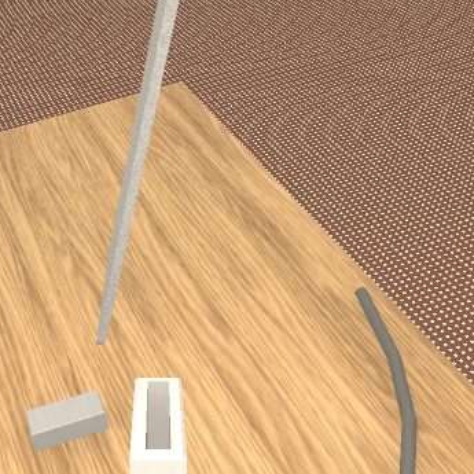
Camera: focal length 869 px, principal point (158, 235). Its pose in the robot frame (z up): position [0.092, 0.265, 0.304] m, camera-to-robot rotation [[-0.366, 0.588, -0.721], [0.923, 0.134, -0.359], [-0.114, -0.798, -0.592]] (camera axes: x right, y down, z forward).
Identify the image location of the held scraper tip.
(99, 330)
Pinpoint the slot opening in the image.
(158, 412)
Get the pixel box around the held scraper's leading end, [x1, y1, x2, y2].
[96, 315, 103, 345]
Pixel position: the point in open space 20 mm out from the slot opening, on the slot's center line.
(158, 239)
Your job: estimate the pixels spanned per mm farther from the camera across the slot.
3.6
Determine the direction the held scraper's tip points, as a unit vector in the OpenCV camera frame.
[-0.18, 0.71, 0.68]
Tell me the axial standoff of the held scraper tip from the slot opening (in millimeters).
1.6 mm
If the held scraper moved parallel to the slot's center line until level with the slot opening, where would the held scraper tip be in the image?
(100, 340)
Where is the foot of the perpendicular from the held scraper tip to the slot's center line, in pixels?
(158, 399)
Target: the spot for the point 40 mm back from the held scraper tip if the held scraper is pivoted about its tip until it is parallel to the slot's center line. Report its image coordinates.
(95, 38)
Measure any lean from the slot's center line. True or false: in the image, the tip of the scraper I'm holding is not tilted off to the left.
False
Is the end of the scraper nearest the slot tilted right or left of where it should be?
left
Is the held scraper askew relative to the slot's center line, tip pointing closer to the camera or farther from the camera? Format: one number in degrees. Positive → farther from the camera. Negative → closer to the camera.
32
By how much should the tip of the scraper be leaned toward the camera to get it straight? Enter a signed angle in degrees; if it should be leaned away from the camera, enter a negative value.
32°
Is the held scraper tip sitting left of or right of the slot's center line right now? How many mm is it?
left, 7.2 mm
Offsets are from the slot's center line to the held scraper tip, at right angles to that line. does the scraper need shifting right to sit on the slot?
yes
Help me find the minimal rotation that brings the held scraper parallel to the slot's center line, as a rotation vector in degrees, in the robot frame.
[20, -25, 8]
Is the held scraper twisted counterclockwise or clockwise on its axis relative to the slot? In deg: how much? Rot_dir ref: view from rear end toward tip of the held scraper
0 degrees
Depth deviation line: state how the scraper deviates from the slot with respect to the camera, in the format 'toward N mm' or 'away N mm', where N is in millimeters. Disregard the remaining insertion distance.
away 24.9 mm
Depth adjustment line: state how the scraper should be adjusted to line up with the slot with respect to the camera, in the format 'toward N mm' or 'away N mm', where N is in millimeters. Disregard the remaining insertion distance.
toward 24.9 mm
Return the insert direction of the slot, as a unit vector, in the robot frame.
[0.42, 0.06, -0.90]
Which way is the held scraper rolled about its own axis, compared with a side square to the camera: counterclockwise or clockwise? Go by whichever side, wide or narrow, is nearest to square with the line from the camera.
counterclockwise
